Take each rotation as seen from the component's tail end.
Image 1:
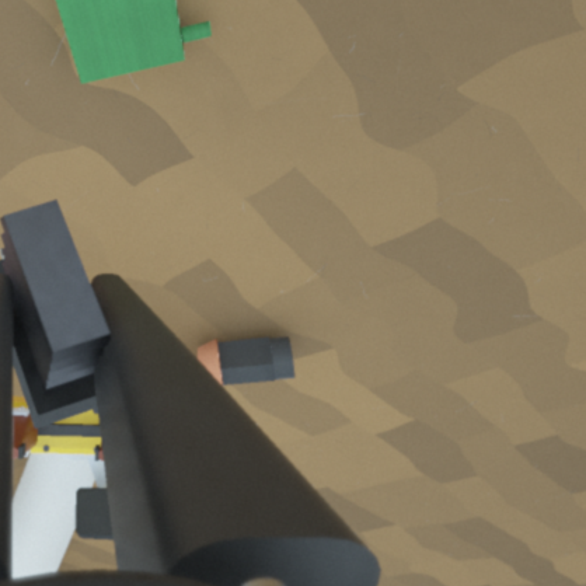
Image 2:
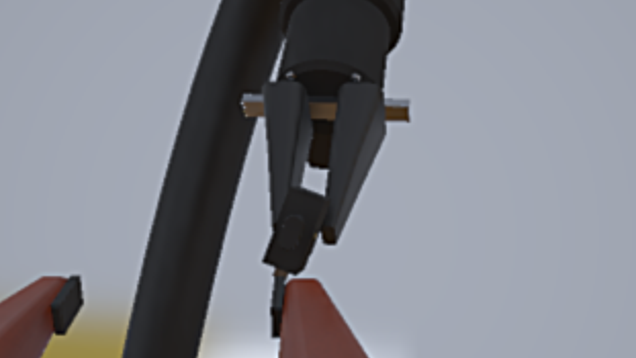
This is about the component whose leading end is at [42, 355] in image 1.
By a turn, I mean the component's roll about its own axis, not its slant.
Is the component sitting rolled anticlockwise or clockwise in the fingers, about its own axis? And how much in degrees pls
18.6 deg anticlockwise
